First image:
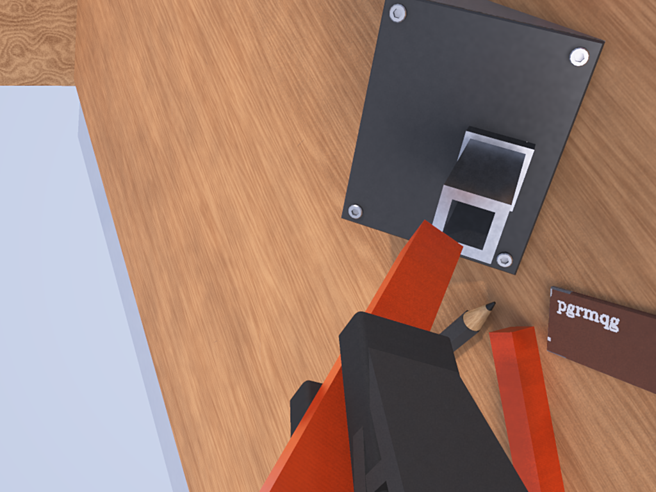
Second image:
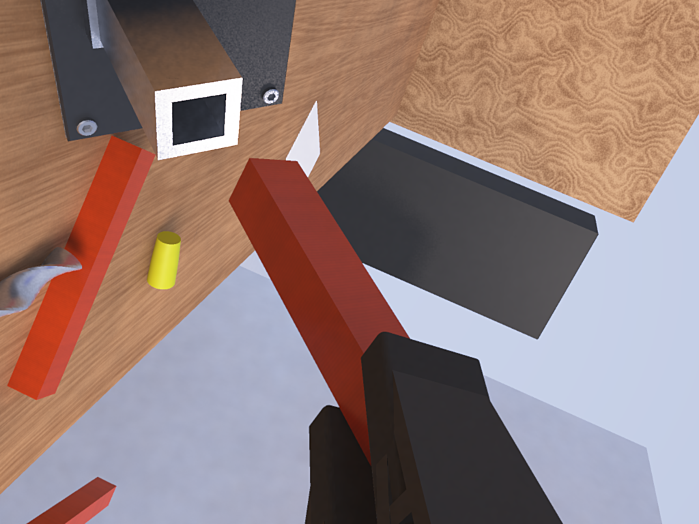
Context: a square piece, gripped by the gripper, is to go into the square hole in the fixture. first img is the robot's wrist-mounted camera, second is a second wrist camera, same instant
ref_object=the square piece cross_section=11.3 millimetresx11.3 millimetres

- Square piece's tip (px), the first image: x=431, y=249
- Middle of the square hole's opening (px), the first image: x=467, y=225
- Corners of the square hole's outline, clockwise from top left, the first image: x=452, y=199, x=495, y=212, x=482, y=250, x=440, y=237
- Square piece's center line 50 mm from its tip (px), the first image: x=371, y=370
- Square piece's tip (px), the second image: x=262, y=180
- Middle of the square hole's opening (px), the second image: x=199, y=119
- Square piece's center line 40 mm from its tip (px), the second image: x=356, y=340
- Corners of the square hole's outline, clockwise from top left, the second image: x=171, y=102, x=226, y=93, x=224, y=136, x=172, y=146
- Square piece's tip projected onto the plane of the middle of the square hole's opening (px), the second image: x=225, y=116
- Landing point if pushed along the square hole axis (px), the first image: x=447, y=217
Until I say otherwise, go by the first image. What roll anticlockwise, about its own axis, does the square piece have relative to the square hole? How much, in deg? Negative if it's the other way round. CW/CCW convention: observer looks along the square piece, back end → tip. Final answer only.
-19
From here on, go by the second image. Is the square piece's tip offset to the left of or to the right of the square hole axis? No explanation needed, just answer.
Right
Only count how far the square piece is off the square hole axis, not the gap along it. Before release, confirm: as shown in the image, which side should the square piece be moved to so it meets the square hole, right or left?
Left
